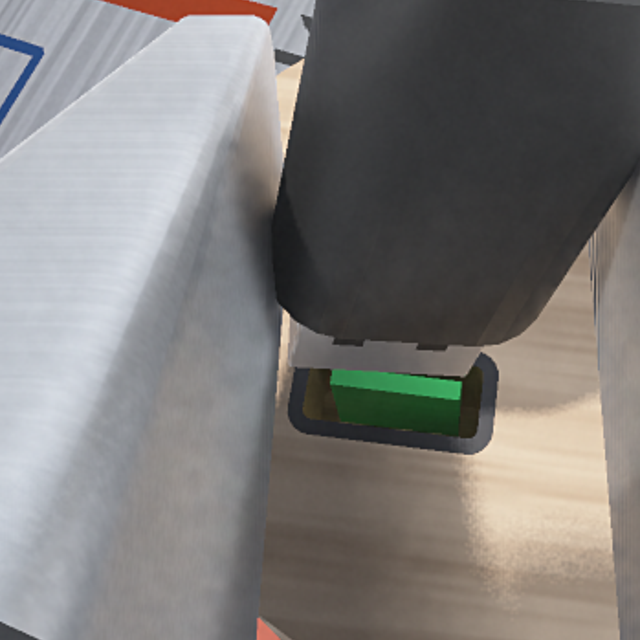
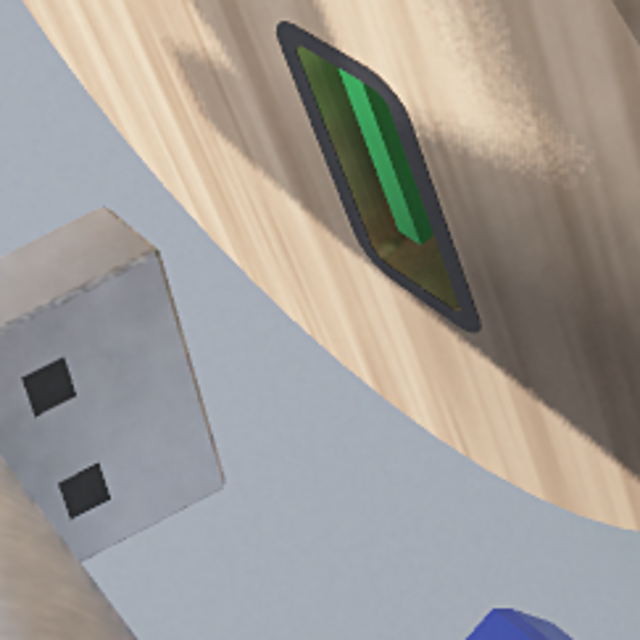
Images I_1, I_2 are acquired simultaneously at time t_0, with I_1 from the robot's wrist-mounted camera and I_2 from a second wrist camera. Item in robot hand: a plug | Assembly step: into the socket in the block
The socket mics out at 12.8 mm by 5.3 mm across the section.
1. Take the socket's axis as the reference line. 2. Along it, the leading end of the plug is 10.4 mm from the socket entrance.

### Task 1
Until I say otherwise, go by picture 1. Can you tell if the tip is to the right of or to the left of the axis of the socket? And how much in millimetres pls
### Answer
left, 1 mm
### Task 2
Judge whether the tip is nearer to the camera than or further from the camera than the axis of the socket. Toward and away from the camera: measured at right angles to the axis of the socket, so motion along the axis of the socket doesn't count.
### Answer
further
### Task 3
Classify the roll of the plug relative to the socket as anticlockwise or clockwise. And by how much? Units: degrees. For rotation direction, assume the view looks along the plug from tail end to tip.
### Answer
anticlockwise, 7°
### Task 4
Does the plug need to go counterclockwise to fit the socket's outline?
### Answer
No
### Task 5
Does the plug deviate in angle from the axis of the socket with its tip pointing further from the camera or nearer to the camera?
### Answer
nearer
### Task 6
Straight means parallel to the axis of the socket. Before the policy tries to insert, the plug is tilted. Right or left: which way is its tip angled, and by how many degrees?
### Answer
Left, 11 degrees
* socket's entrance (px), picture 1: (393, 392)
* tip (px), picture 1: (378, 339)
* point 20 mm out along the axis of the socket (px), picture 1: (382, 304)
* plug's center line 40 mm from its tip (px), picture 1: (514, 13)
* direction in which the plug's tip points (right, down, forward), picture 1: [-0.18, 0.55, 0.81]
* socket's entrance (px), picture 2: (380, 181)
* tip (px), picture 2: (168, 346)
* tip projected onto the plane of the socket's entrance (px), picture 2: (374, 186)
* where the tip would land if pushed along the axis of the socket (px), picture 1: (384, 382)
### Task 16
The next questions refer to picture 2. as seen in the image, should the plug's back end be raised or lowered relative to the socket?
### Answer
it should be lowered.
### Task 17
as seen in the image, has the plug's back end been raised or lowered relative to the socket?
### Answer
it's been raised.
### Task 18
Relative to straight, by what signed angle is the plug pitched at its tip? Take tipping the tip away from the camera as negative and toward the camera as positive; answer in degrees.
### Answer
-5°
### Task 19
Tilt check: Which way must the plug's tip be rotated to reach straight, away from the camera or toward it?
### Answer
The tip must be rotated 5° toward the camera.
